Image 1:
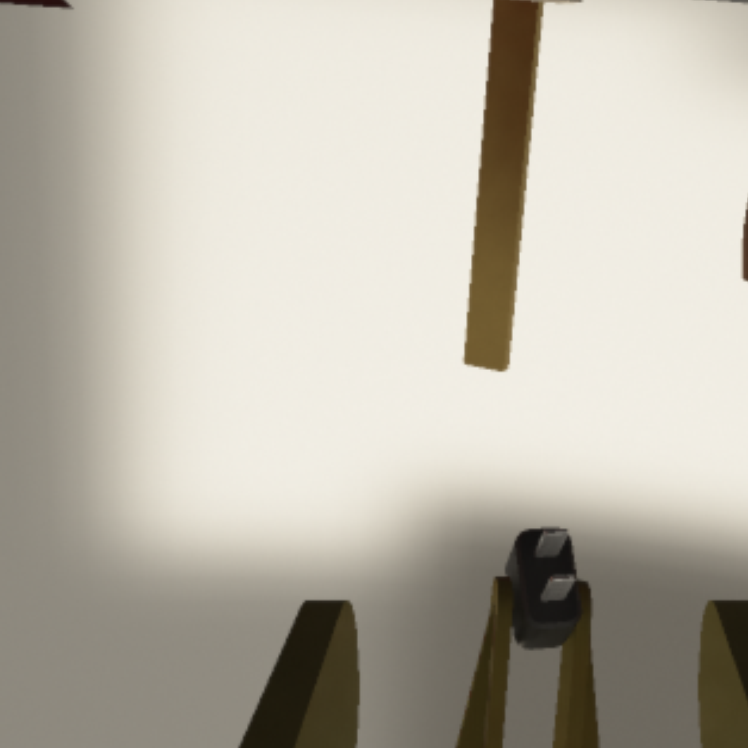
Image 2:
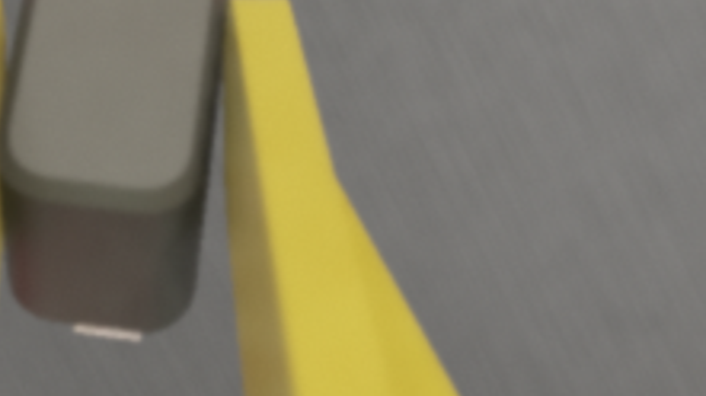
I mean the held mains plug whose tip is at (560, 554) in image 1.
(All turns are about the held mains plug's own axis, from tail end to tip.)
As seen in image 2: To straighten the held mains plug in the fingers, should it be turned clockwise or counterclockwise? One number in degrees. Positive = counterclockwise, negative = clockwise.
8
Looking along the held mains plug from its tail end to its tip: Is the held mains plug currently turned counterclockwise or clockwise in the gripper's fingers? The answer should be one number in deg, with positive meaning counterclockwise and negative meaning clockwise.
-8
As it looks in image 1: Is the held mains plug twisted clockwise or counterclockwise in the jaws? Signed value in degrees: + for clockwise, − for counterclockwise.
-8
